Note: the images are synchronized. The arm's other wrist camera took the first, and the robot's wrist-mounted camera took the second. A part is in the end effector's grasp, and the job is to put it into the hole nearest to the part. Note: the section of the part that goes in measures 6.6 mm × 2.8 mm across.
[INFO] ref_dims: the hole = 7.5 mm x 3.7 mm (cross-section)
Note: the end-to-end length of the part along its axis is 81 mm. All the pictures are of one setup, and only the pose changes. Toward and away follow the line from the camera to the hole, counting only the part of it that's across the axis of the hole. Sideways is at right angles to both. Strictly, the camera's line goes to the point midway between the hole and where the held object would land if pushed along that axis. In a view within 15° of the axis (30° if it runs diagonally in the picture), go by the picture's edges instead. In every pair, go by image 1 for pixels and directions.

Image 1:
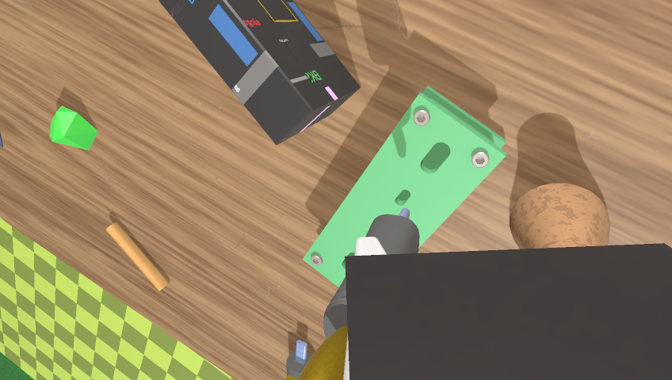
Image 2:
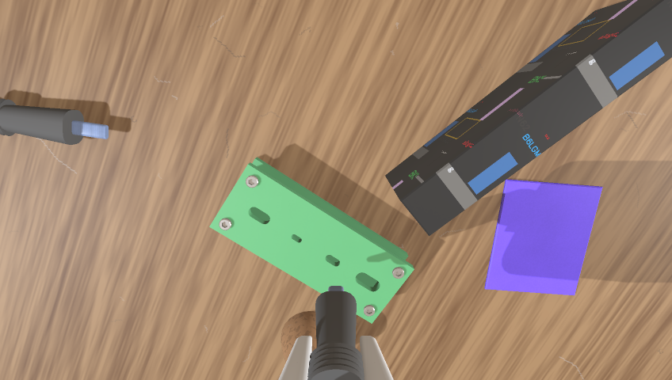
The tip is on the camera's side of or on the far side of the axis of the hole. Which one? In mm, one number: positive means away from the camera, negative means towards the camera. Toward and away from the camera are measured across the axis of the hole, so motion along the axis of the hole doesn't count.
-3.3
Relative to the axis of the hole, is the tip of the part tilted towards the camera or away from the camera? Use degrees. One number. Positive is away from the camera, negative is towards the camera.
0
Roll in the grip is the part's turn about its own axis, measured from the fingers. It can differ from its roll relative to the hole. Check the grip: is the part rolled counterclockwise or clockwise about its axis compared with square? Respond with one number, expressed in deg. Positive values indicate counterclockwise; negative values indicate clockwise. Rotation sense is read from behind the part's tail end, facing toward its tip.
0
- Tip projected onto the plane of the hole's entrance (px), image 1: (415, 195)

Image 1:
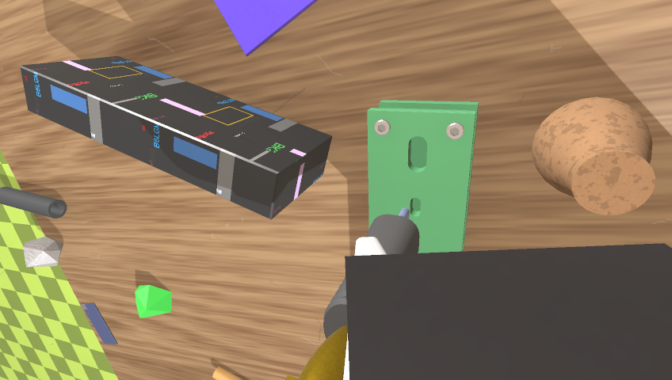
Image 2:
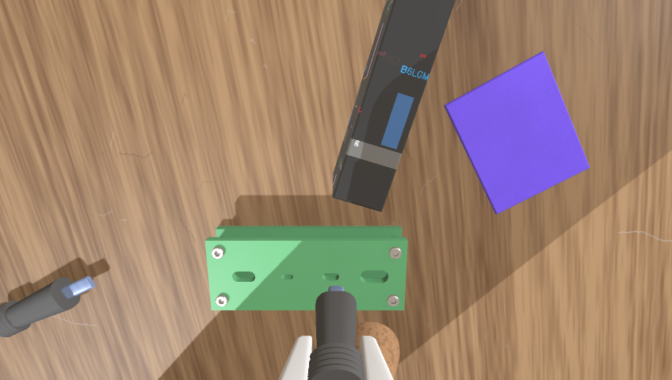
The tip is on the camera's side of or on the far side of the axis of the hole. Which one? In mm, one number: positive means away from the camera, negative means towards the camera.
-1.9
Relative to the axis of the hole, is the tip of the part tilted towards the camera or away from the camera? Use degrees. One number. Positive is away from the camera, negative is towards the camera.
0
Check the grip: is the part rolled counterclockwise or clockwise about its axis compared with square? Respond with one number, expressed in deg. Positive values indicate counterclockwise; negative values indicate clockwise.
0
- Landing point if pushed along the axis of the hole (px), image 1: (413, 200)

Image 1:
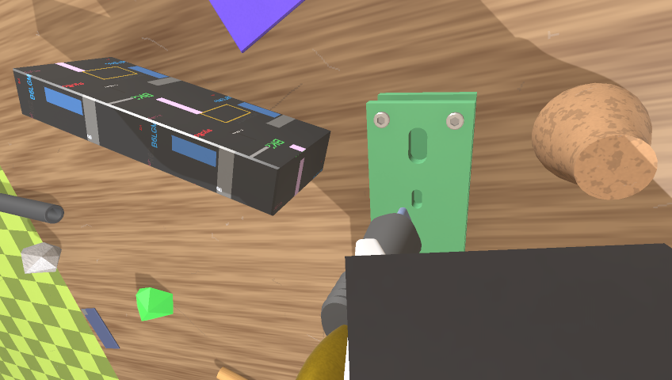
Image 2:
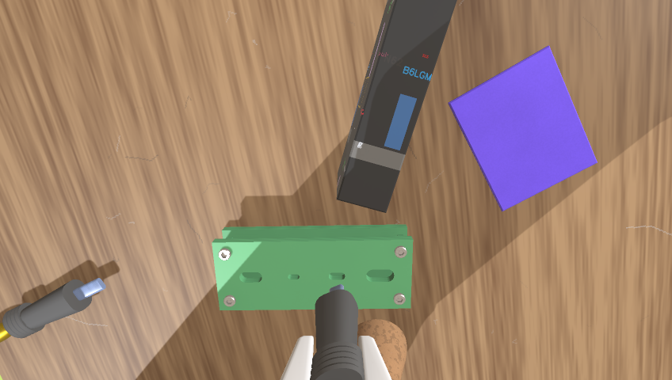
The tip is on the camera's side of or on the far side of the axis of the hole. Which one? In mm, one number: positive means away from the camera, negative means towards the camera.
0.4
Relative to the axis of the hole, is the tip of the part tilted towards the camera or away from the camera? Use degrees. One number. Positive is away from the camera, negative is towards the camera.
0
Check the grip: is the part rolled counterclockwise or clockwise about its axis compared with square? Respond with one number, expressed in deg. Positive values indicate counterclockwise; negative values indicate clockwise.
24
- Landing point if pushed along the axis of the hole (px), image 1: (412, 198)

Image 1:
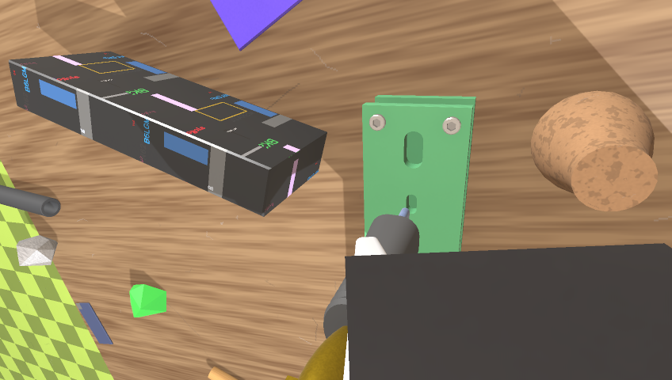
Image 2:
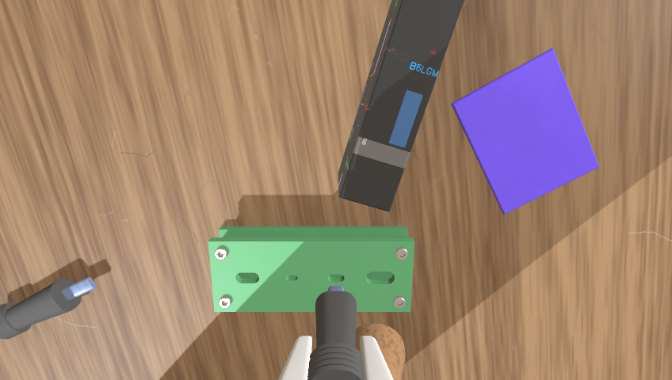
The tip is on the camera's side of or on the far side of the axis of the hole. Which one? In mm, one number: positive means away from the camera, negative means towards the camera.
0.0
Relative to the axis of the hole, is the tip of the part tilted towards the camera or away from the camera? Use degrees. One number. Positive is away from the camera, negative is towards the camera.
0
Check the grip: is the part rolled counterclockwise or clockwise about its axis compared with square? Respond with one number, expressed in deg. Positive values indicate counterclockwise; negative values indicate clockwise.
0
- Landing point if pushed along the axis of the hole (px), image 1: (411, 204)
